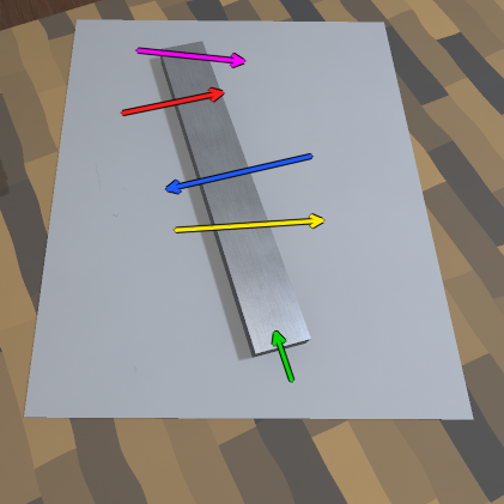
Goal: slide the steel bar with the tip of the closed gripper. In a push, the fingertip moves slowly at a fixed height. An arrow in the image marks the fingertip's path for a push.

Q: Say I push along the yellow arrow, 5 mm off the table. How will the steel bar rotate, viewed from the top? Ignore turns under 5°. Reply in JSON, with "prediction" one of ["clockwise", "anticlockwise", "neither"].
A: {"prediction": "anticlockwise"}
